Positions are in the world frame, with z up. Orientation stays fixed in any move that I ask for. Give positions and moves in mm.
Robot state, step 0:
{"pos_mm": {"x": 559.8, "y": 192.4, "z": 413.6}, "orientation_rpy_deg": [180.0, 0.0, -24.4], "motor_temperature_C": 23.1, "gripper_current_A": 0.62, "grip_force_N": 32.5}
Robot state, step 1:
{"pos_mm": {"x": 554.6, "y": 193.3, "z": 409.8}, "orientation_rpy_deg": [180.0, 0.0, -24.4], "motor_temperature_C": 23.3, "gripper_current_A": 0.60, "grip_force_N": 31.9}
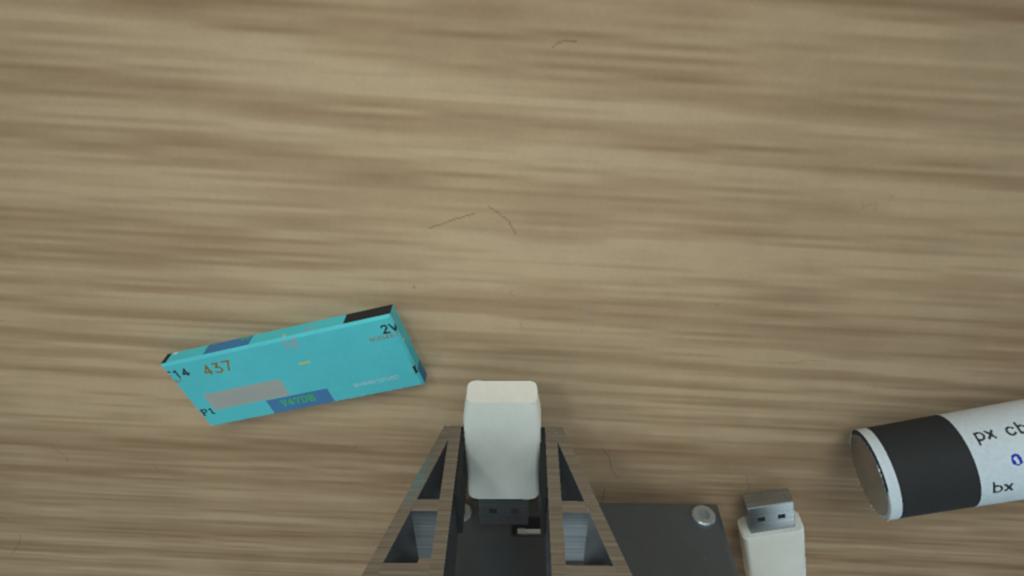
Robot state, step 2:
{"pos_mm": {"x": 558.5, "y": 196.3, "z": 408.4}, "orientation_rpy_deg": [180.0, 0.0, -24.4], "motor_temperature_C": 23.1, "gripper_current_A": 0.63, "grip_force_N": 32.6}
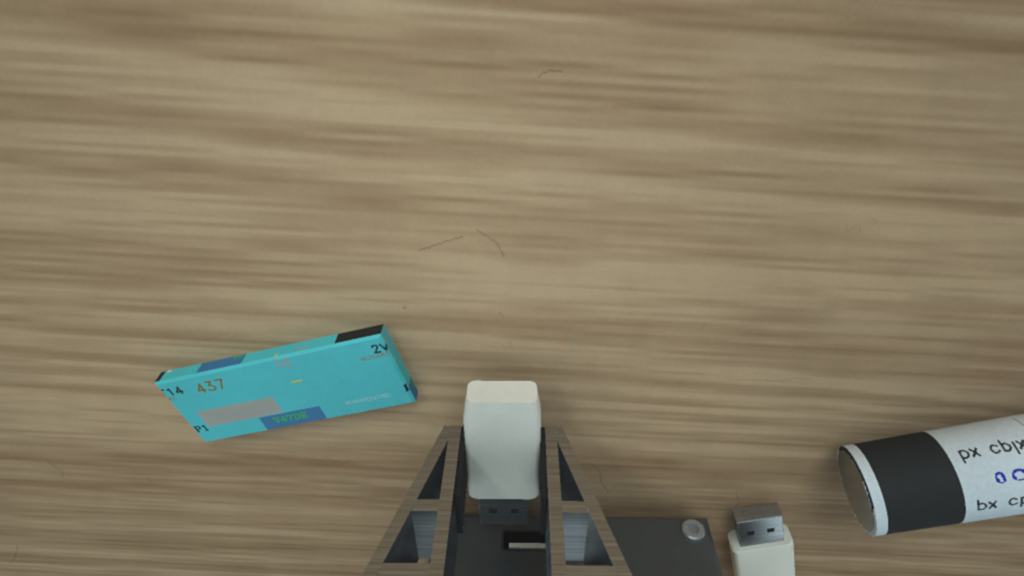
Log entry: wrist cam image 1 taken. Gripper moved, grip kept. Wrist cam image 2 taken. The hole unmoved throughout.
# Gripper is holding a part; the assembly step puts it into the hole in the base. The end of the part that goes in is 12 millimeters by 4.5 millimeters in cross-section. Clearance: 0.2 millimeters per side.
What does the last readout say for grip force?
32.6 N

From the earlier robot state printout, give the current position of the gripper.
{"x": 558.5, "y": 196.3, "z": 408.4}

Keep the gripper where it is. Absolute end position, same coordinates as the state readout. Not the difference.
{"x": 558.5, "y": 196.3, "z": 408.4}

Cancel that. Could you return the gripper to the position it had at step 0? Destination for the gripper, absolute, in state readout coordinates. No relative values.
{"x": 559.8, "y": 192.4, "z": 413.6}
